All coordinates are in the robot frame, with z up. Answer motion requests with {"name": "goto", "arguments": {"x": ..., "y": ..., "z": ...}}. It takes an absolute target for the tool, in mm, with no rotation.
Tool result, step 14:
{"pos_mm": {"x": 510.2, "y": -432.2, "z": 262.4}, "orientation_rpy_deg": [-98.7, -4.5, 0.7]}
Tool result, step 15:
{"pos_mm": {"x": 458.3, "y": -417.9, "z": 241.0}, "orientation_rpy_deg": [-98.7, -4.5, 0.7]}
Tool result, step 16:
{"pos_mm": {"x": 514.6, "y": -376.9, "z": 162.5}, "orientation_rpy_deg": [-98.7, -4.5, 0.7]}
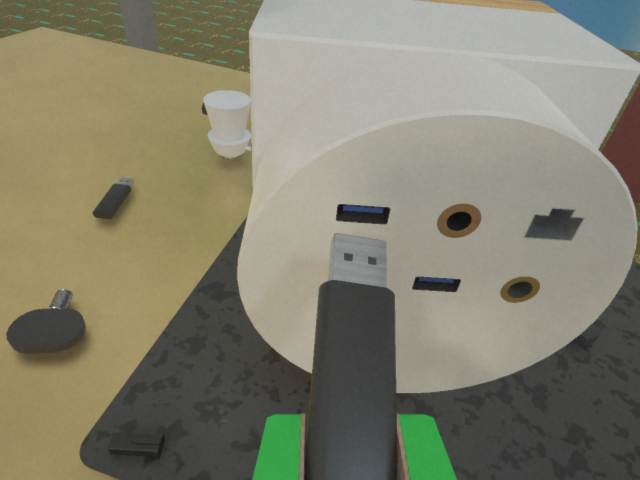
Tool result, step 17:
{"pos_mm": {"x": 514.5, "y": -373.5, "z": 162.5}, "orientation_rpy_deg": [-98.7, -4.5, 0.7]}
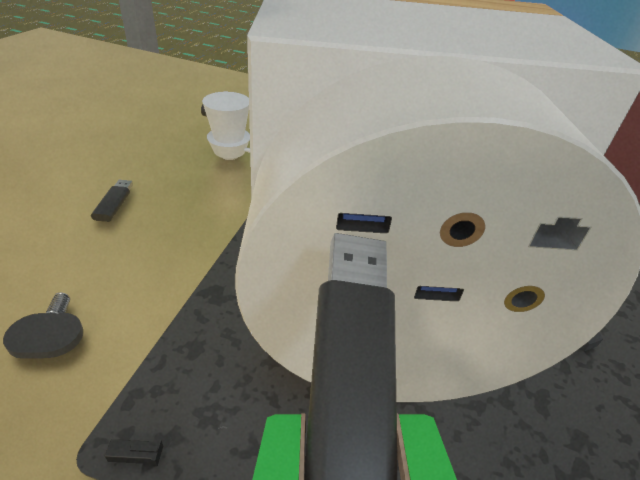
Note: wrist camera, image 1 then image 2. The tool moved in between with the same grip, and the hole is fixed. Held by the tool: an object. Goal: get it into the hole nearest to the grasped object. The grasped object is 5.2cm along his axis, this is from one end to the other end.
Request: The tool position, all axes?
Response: {"x": 514.5, "y": -373.5, "z": 162.5}
